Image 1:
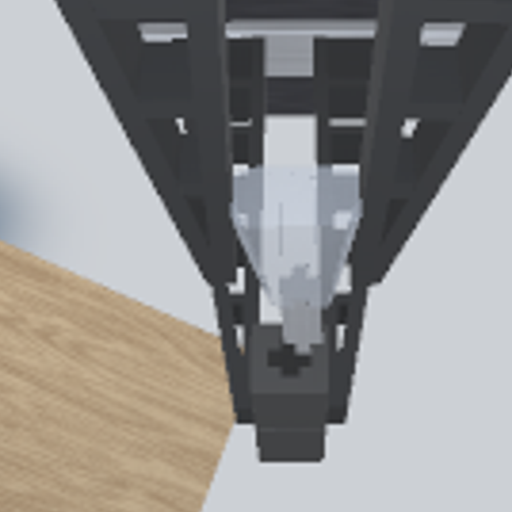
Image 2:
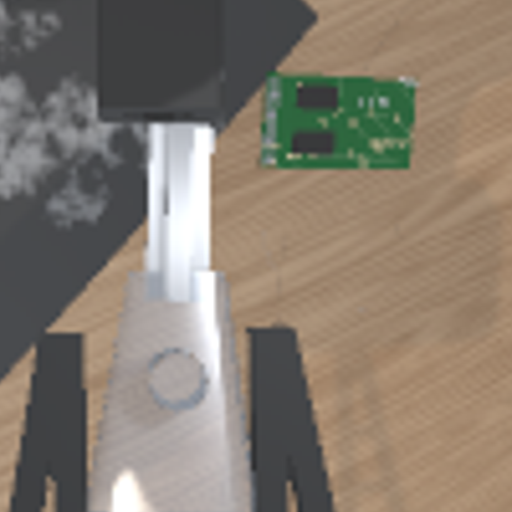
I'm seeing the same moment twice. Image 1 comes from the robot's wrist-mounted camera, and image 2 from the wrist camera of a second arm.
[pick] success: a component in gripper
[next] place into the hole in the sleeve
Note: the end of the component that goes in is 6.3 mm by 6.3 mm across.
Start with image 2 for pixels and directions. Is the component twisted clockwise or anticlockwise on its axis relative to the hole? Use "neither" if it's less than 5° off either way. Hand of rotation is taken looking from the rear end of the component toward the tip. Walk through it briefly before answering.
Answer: Across its tip, its midline runs from x=150, y=125 to x=211, y=126
Matched to the hole, that would run from x=150, y=125 to x=211, y=126
So it's rolled about 0°
So: neither

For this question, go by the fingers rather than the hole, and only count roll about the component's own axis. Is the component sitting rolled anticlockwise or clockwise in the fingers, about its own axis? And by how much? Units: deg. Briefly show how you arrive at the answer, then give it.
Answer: Across its tip, its midline runs from x=150, y=125 to x=211, y=126
Square in the fingers, that would run from x=150, y=125 to x=211, y=126
So it's rolled about 0°
So: 0°

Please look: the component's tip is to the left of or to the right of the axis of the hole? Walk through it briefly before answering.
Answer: Tip at x=180, y=126, hole at x=158, y=115
Gap along the axis ≈ 1.4 mm
Pushed straight in, it lands at x=180, y=112
Its miss has a component of 22.2 px to the right
Scale that way ≈ 9.51 px/mm
Offset = 22.2 / 9.51 = 2.3 mm
So: right

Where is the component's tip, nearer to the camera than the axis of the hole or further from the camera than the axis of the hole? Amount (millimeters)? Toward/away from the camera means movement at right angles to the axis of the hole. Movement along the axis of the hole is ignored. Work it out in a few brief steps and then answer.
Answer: Image 2: tip at x=180, y=126, hole at x=158, y=115
Image 1: tip at x=303, y=338, hole at x=289, y=357
Let g be the gap along the axis, d the offset away from image 2's camera, and s the offset to the right in image 2
s ≈ 2.3 mm
In image 2 it looks 1.1 mm out along the axis: 0.99 g + 0.12 d = 1.1
In image 1 it looks 3.3 mm out along the axis: 0.41 g - 0.91 d + 0.02 s = 3.3
Solving: g = 1.5 mm, d = -2.9 mm
So: nearer, 2.9 mm

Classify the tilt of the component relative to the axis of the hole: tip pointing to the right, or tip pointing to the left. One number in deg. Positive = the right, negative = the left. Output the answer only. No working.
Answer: 2

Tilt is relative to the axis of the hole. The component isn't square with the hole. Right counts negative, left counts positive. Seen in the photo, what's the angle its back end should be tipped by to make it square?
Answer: -2°

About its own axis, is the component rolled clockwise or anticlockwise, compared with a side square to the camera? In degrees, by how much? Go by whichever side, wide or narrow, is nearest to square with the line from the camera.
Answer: Can't tell exactly from this view: probably between 9° clockwise and 30° anticlockwise. I'd look again from closer, or from another side.

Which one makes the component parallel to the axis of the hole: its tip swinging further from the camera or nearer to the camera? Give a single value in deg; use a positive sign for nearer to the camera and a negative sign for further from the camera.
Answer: 1

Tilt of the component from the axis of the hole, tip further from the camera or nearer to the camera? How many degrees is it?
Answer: further, 1°
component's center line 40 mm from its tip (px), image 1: x=295, y=201
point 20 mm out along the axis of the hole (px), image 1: x=288, y=302
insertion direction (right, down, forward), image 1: [0.00, 0.51, 0.86]
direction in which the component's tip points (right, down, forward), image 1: [0.03, 0.53, 0.85]
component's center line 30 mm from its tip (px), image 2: x=173, y=413
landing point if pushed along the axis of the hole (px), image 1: x=303, y=341
